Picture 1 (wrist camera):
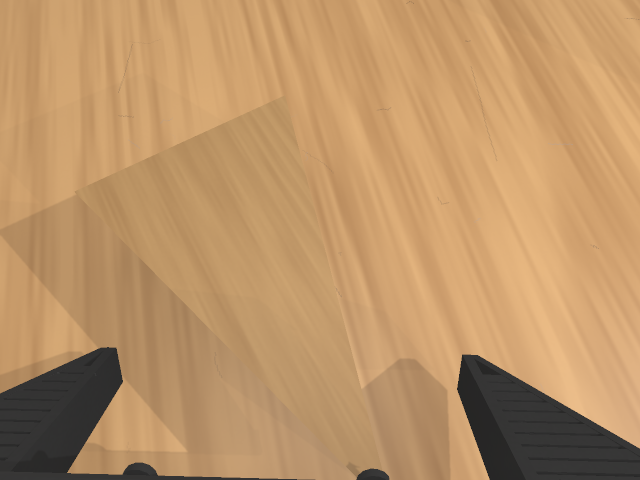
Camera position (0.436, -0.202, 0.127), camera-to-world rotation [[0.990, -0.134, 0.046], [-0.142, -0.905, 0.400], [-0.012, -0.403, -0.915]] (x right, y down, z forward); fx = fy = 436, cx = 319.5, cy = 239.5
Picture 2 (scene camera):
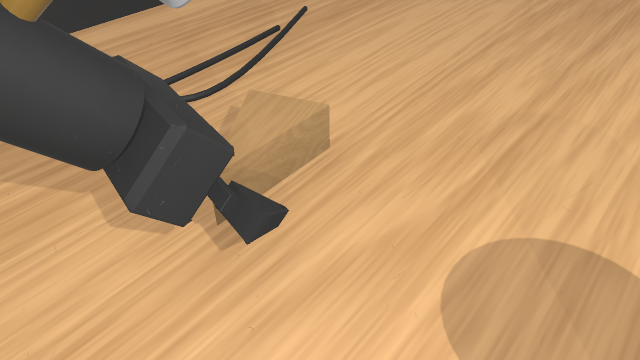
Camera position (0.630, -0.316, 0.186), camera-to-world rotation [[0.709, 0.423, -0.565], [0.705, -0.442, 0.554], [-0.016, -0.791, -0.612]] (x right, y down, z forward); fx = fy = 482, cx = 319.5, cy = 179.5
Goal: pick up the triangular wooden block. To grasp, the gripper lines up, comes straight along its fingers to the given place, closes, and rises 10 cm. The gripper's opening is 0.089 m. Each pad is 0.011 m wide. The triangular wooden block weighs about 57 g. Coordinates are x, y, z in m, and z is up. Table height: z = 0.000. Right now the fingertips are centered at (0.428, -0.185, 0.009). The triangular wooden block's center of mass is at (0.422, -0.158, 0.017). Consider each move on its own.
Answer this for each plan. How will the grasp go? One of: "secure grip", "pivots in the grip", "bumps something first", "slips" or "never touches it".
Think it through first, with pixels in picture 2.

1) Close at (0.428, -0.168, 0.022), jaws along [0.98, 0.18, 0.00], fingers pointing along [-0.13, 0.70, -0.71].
Open fingertips: (208, 125) and (320, 169)
Their height above the table: 0.022 m
Way in: clear.
The fingers overlap it by 0.022 m from their tips.
Width at the pads: 0.035 m
Once gripped, the pads press on it about 15° from head-on.
Weight: about 57 g
Center of mass: (267, 142)
The pads can hold that.
Answer: secure grip

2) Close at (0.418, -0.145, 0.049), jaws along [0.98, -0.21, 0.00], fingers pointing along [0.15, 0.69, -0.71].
Open fingertips: (243, 63) and (314, 118)
Their height above the table: 0.049 m
Way in: clear.
Between the pads: nothing. They close 0.016 m short of it.
Answer: never touches it
